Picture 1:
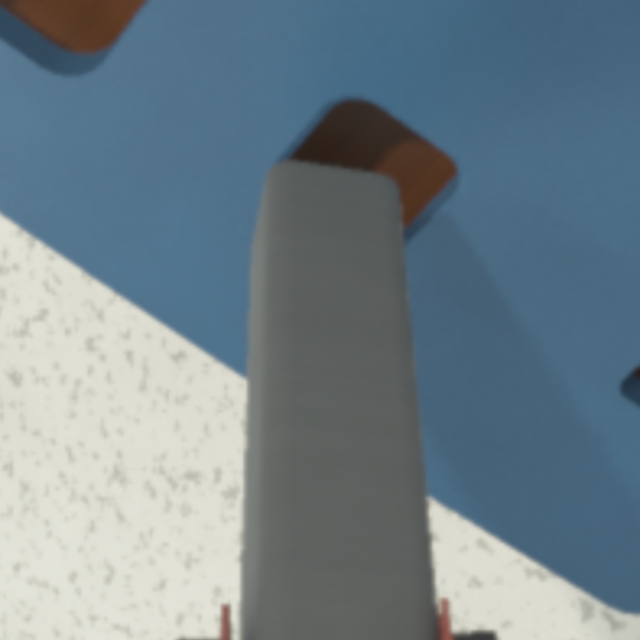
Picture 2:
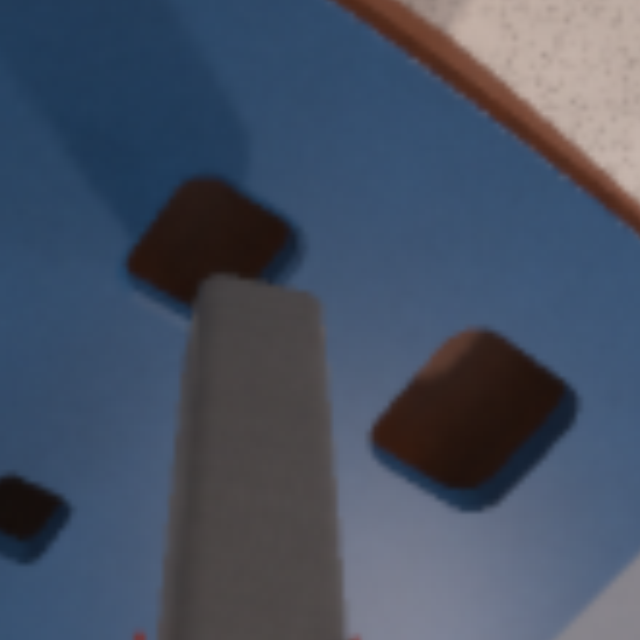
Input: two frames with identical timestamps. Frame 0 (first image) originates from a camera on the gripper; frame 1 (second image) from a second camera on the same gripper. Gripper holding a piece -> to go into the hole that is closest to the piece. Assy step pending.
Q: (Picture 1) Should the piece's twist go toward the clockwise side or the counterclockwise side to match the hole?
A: clockwise

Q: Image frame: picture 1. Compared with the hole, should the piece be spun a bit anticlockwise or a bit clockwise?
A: clockwise

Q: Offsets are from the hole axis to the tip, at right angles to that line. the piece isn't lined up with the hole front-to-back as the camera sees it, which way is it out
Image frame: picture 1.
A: forward, toward the camera

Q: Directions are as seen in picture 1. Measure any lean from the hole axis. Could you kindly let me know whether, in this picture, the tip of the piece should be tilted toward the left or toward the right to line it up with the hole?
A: The tip should be tilted toward the right.

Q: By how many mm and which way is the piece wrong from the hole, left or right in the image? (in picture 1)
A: 3.5 mm left

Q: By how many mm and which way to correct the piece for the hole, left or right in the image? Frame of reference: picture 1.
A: 3.5 mm right

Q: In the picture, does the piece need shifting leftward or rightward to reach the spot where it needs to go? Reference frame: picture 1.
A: It needs shifting rightward.
